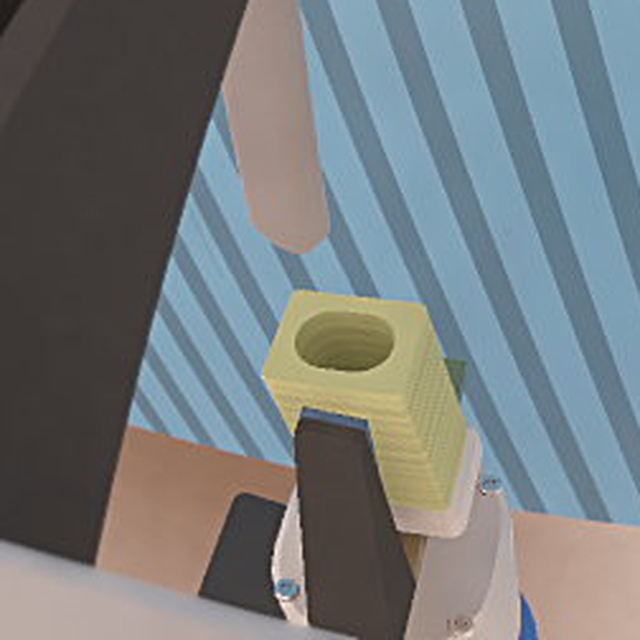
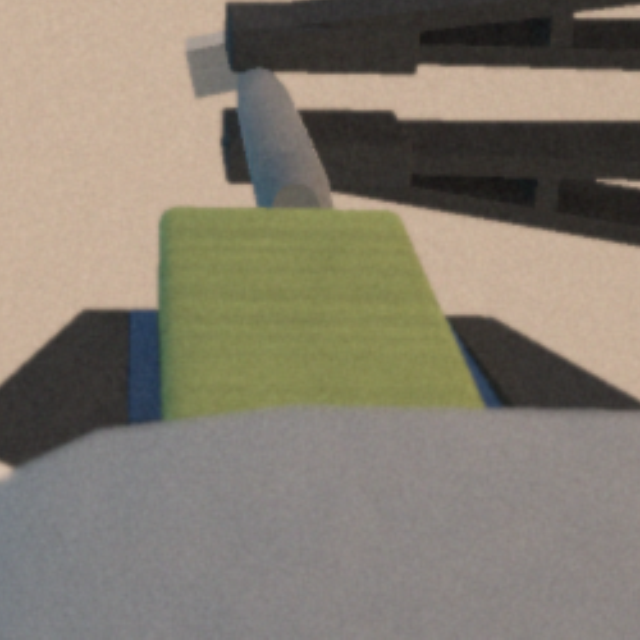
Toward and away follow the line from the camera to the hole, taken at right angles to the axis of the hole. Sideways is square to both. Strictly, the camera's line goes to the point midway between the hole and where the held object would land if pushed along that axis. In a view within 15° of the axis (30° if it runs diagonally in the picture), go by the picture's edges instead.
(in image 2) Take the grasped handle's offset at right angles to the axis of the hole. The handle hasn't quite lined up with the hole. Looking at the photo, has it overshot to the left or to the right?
It has overshot to the right.

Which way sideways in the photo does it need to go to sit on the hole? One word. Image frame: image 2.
left

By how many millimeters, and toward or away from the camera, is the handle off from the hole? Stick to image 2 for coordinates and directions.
2.3 mm away from the camera.

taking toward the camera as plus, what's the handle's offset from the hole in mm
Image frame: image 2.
-2.3 mm

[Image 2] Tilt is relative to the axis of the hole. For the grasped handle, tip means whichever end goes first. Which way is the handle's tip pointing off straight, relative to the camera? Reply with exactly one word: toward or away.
toward

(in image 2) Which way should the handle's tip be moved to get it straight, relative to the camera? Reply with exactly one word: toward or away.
away

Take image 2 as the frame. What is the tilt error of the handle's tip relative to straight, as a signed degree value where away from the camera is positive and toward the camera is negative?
-9°
